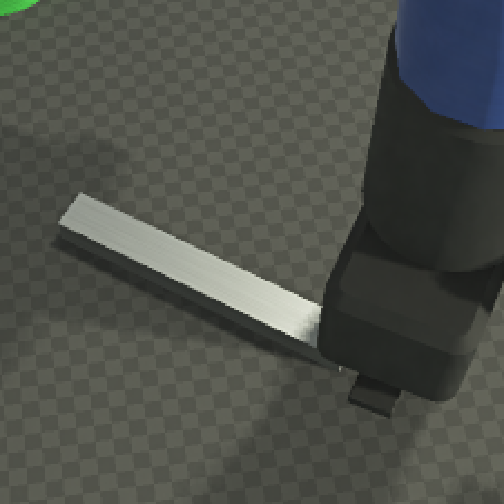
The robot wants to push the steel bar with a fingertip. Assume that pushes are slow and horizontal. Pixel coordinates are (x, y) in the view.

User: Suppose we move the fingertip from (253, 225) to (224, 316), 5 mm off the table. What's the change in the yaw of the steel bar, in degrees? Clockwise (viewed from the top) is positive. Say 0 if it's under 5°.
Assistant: 19
